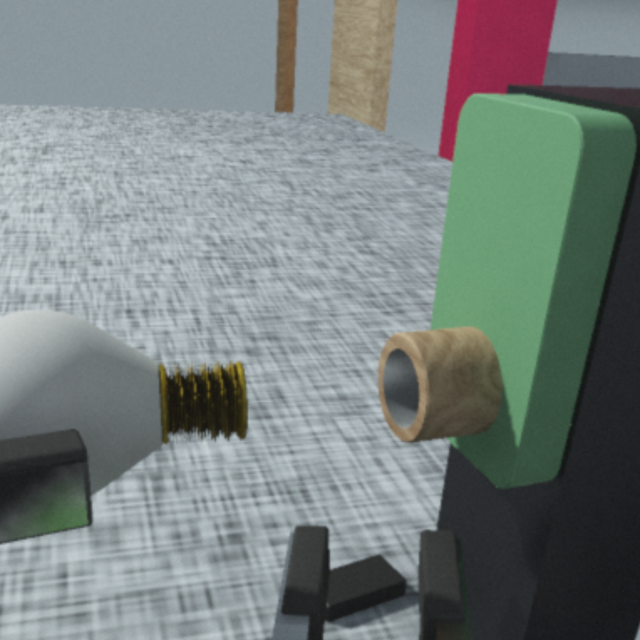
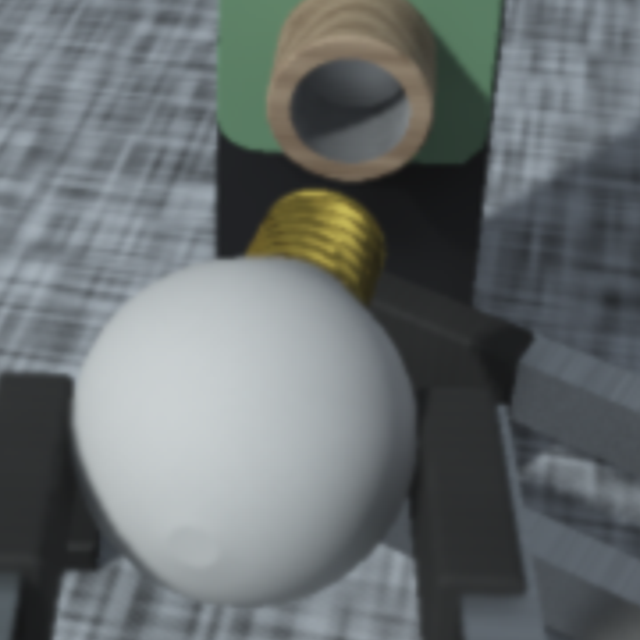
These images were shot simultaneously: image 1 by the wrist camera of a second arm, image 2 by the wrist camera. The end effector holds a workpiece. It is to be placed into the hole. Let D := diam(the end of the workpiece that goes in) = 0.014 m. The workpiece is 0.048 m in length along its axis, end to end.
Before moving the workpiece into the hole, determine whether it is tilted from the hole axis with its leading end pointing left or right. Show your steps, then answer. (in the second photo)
Leading end at [324, 241]
30 mm back along its center line: [249, 414]
If it were straight, that would be at [301, 420]
The difference has a component of 52.1 px left
At about 10.76 px/mm, that's 52.1 / 10.76 = 4.8 mm
Its back end leans asin(4.8 / 30) = 9° that way, so its leading end points right
Answer: right
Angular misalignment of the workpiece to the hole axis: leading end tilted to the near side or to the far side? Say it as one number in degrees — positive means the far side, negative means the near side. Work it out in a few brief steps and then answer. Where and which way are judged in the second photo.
If it were straight, the workpiece would be seen about 34° from end-on
It's seen about 36° from end-on
Its back end leans 36 - 34 = 2° to the far side, so its leading end points to the near side
Answer: -2
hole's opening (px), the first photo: [400, 388]
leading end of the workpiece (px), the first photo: [243, 400]
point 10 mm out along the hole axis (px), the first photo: [350, 394]
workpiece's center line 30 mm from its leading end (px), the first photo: [60, 408]
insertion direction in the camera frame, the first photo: [0.93, -0.12, 0.33]
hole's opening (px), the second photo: [349, 111]
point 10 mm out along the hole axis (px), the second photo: [344, 153]
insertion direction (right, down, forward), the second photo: [0.17, -0.52, 0.83]
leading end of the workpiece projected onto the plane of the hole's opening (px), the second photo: [341, 106]
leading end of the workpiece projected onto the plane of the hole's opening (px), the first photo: [398, 383]
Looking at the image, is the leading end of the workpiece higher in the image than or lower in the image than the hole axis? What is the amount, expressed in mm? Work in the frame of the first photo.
higher, 1.0 mm
